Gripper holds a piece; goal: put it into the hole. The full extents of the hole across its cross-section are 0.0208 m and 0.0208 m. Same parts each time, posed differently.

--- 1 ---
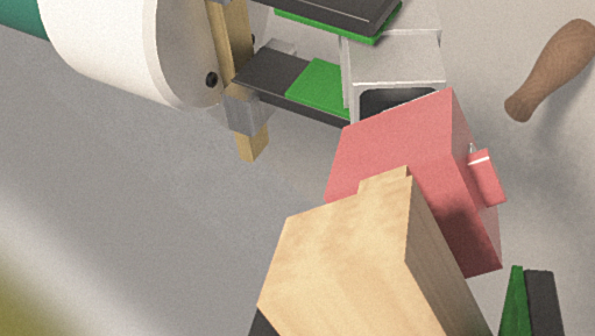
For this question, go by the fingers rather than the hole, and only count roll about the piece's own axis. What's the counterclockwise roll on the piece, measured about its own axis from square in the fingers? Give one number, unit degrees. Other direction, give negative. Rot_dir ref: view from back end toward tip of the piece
27
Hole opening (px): (397, 118)

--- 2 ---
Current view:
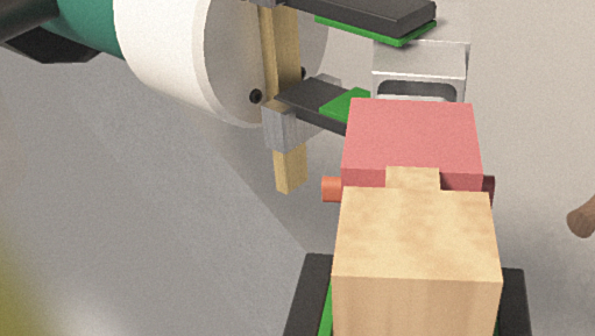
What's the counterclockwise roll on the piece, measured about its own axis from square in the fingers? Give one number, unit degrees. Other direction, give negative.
0
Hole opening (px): (415, 117)

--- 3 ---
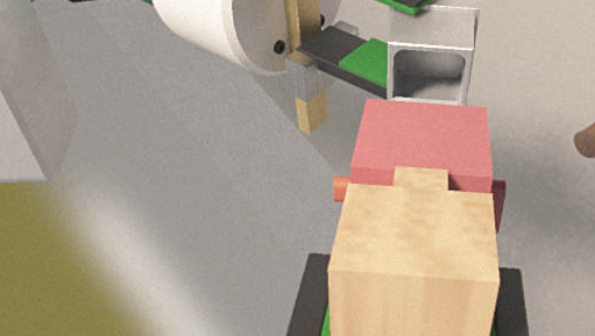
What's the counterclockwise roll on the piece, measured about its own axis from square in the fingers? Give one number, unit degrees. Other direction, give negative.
0
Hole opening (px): (428, 82)

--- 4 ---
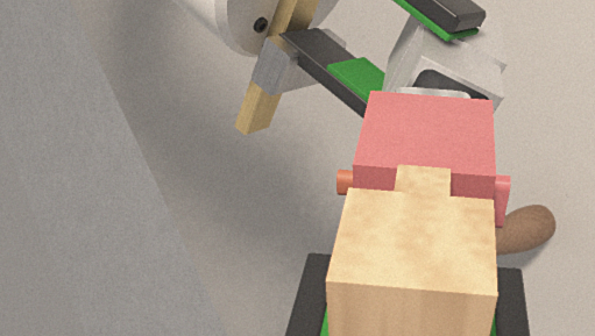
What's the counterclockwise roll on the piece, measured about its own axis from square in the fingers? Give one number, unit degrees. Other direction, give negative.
0
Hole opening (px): (440, 115)

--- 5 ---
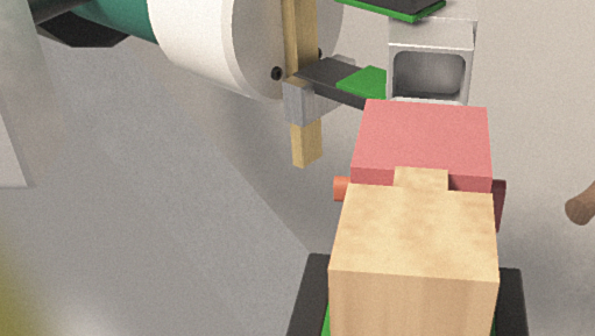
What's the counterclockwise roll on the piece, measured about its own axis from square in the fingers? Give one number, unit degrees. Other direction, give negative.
0
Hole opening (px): (427, 86)

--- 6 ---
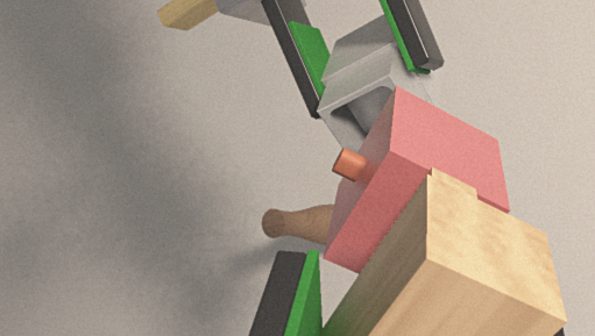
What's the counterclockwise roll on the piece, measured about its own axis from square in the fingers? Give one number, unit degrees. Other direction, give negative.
-26
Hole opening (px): (374, 128)
